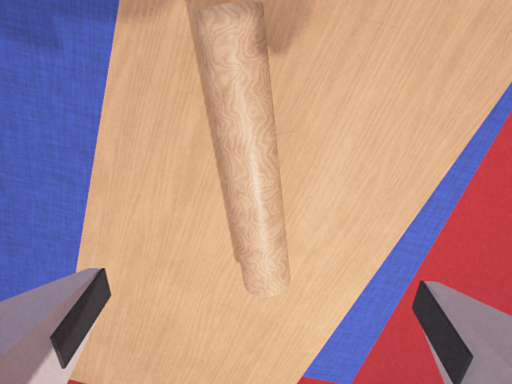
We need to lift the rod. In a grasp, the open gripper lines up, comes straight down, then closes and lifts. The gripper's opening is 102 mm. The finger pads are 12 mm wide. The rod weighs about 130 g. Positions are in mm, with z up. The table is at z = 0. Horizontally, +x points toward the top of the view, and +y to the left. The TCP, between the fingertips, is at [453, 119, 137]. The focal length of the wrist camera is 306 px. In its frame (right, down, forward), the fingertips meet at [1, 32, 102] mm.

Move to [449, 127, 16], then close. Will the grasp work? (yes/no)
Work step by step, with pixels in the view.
Open fingertips: [179, 167] and [326, 172]
Their height above the table: 16 mm
Way in: clear.
The fingers overlap it by 22 mm from their tips.
Width at the pads: 40 mm
Once gripped, the pads press on it about 10° from head-on.
Weight: about 130 g
Center of mass: [251, 170], 1 mm horizontally from the middle of where it's gripped
The pads can hold that.
Answer: yes
